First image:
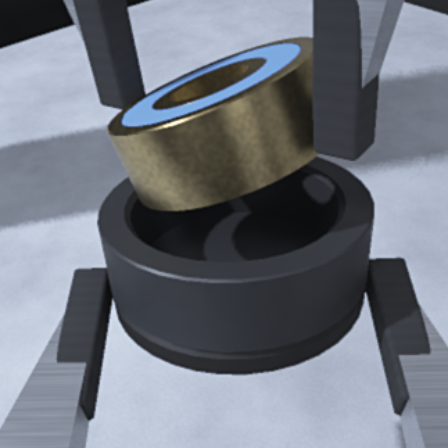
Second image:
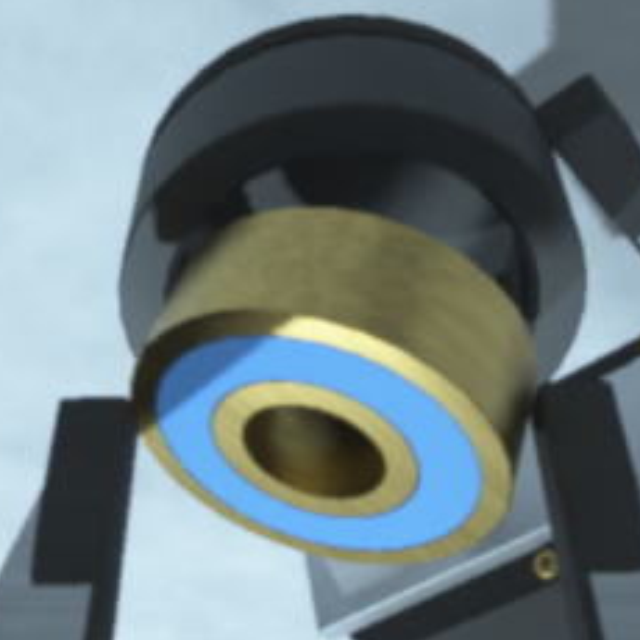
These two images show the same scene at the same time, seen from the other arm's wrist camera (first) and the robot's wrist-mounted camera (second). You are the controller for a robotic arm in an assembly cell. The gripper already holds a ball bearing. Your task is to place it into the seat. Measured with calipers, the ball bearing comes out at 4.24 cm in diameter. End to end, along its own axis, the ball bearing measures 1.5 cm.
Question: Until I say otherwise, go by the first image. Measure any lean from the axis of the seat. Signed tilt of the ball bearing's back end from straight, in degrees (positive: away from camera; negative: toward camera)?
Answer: +5°

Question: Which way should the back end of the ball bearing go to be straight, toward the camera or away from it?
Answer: Toward the camera, by 5°.

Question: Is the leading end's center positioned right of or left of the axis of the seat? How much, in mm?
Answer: right, 0.9 mm

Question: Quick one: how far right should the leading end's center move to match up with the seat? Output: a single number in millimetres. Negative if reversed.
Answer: -0.9

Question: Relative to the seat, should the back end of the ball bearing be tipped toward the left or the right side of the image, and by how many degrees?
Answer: Toward the right side, 17 degrees

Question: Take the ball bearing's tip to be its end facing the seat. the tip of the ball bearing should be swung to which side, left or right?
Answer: left

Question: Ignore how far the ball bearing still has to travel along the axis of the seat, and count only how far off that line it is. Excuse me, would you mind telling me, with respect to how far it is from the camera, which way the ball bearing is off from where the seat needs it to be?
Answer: Too far from the camera

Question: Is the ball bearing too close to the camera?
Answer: No.
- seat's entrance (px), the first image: (233, 199)
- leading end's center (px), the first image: (235, 155)
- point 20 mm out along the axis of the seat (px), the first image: (228, 105)
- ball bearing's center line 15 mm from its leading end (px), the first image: (208, 83)
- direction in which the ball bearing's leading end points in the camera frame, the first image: [0.37, 0.81, 0.46]
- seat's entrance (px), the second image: (350, 315)
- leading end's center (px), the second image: (349, 352)
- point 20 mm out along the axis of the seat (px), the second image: (354, 429)
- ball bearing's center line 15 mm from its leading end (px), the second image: (313, 452)
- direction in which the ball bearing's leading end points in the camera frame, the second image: [0.30, -0.75, 0.59]
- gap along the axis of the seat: 9.2 mm
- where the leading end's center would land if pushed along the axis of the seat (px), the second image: (348, 303)
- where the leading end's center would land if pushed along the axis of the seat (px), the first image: (237, 195)
